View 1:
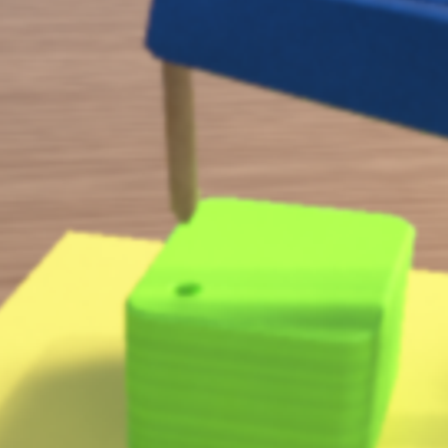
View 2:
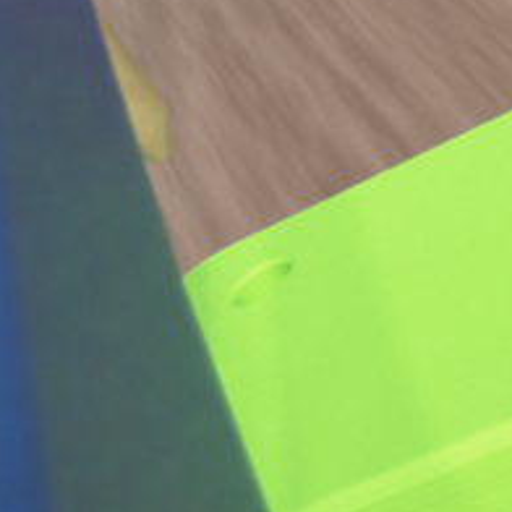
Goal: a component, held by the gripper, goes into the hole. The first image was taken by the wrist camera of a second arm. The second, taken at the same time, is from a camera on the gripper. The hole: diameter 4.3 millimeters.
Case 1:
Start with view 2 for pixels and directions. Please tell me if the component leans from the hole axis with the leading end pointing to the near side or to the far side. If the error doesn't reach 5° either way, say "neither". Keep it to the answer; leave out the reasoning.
neither

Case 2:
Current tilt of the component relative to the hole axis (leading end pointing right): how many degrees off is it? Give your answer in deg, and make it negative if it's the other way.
0

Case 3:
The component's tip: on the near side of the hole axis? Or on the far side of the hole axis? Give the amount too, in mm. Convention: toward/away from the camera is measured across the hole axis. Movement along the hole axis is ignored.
0 mm
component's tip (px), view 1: [185, 224]
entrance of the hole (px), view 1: [185, 288]
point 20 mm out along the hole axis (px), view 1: [185, 152]
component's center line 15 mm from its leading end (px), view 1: [179, 117]
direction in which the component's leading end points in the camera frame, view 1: [0.05, 0.81, 0.58]
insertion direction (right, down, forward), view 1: [0.00, 0.82, 0.57]
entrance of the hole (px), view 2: [259, 281]
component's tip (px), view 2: [160, 157]
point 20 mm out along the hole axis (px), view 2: [78, 19]
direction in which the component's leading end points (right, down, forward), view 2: [0.57, 0.82, 0.06]
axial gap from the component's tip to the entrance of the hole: 10 mm
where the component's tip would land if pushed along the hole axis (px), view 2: [250, 286]
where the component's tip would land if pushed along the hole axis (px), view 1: [185, 290]
